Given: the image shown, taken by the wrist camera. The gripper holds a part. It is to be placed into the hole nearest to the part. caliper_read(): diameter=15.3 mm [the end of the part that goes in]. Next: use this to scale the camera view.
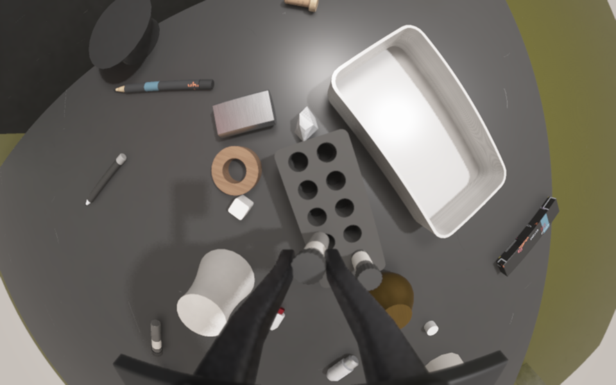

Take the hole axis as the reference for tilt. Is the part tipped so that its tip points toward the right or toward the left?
Its tip points toward the right.
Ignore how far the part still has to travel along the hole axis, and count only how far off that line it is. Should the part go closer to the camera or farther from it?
Farther
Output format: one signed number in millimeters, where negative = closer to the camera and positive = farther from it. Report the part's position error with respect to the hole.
-4.1
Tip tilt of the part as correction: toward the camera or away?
As correction, the tip should be tilted 9° toward the camera.
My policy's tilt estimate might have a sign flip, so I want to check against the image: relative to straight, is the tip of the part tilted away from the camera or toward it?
The tip is tilted away from the camera.
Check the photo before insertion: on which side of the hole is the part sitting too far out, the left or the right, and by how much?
The left, 4.8 mm
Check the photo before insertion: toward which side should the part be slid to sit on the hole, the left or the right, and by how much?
The right, 4.8 mm
